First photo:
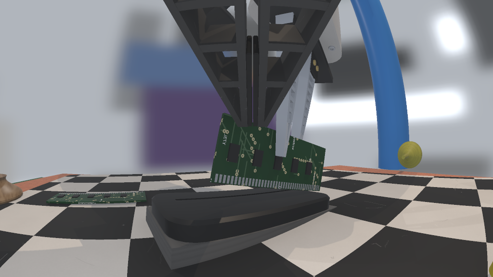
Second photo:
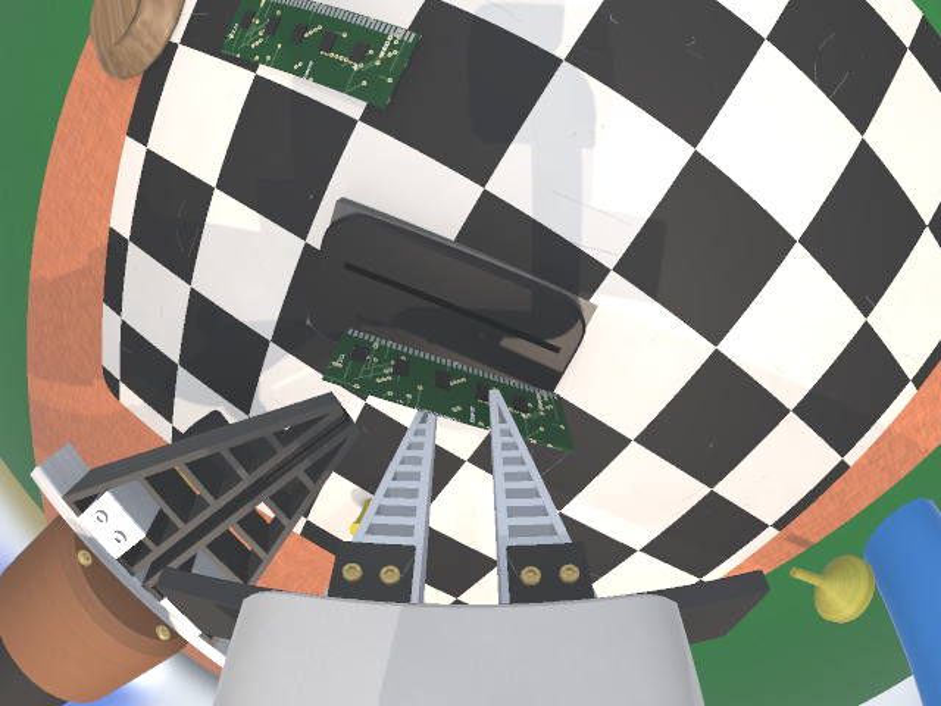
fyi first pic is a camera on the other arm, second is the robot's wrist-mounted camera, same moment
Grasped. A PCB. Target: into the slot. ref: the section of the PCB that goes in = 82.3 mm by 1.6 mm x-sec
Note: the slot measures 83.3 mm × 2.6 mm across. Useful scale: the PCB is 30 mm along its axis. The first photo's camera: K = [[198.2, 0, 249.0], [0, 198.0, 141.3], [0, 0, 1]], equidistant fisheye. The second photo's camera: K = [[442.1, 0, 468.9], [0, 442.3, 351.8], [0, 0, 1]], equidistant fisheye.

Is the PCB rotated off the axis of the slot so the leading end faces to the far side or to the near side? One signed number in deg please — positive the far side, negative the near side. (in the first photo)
-3.5

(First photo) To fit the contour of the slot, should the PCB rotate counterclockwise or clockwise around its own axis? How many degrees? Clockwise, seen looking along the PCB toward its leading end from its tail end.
0.0 degrees

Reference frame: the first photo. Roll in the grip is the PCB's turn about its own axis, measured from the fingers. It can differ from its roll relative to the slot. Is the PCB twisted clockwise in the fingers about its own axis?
yes

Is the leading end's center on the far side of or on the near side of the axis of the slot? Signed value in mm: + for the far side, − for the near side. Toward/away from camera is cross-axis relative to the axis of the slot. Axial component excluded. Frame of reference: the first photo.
-7.0

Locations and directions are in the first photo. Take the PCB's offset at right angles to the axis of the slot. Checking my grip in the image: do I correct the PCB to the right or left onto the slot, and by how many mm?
Left, 18.2 mm

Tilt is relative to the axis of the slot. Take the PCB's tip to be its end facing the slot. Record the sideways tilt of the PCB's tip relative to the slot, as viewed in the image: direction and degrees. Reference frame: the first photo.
Left, 6.9°
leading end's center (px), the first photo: x=278, y=188
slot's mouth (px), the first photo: x=245, y=195
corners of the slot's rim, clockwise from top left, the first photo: x=176, y=199, x=290, y=189, x=293, y=189, x=178, y=200
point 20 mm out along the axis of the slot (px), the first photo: x=247, y=160
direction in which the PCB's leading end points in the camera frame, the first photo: [-0.17, 0.98, -0.12]
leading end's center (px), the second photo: x=456, y=364
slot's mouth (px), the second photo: x=452, y=307
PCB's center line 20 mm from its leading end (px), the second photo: x=455, y=398
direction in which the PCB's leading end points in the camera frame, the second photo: [0.00, -0.53, 0.85]
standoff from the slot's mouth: 5.7 mm
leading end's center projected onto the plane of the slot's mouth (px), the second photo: x=458, y=356
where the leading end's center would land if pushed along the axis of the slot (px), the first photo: x=278, y=198
